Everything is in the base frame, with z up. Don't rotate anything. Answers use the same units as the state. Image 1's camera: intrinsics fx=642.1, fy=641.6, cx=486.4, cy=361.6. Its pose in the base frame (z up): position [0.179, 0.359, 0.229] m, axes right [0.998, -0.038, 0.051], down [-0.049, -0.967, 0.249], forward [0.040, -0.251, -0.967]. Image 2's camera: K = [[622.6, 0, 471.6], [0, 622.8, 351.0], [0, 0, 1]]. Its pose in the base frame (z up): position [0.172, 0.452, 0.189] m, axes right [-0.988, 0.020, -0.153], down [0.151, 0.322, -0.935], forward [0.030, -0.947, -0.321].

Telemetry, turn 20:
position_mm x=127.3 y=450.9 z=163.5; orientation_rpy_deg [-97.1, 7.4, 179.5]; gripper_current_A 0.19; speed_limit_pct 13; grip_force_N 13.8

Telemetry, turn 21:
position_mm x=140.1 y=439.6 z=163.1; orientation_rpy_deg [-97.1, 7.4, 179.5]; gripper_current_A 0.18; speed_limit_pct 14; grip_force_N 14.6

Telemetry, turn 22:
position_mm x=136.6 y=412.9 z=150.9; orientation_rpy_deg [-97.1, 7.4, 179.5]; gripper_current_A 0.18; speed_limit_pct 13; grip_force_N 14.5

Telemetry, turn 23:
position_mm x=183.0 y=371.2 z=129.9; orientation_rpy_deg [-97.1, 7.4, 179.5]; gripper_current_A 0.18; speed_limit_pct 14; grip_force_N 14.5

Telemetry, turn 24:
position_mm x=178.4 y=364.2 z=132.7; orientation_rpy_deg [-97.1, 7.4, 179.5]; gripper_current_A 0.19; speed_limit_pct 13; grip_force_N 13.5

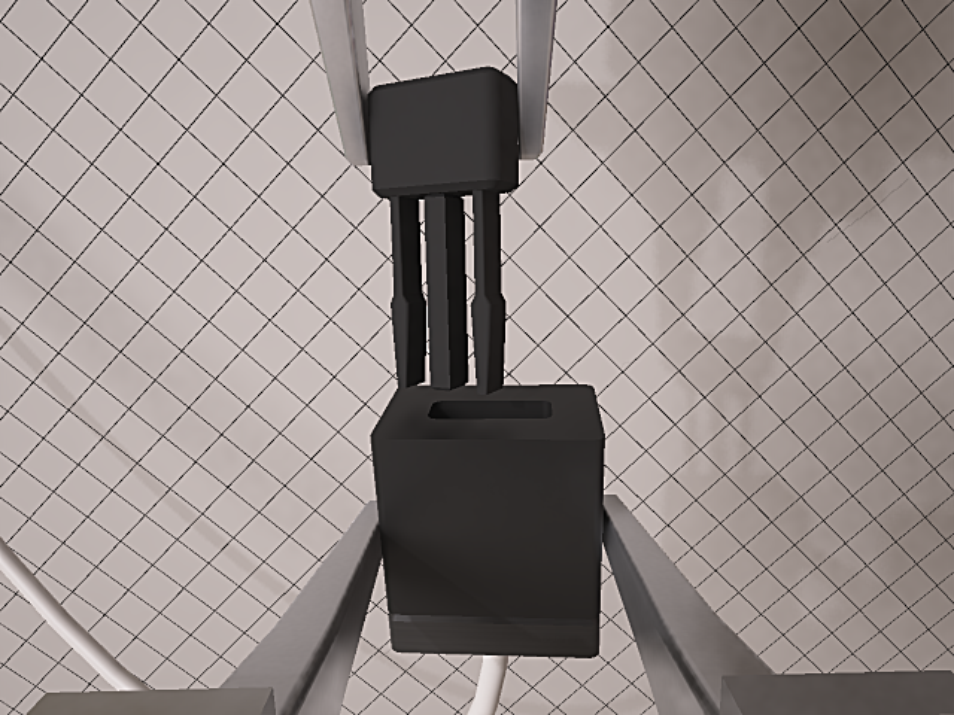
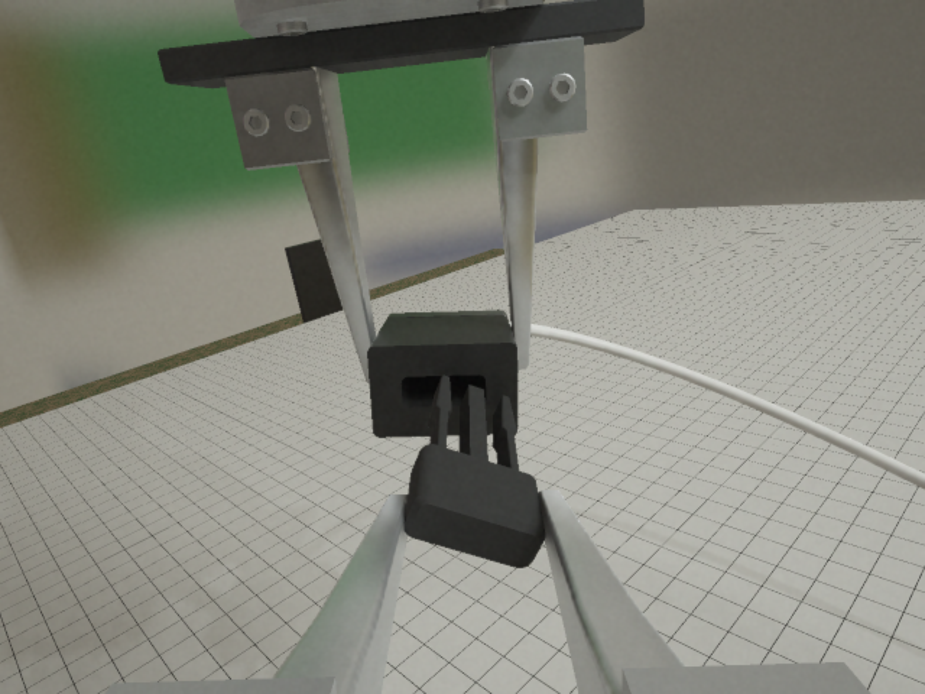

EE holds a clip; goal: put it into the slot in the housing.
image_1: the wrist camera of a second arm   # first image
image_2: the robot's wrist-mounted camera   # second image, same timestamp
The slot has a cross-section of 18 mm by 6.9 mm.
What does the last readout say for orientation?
[-97.1, 7.4, 179.5]
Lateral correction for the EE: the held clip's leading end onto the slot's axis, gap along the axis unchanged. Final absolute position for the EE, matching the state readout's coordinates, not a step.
x=184.2 y=364.1 z=133.8
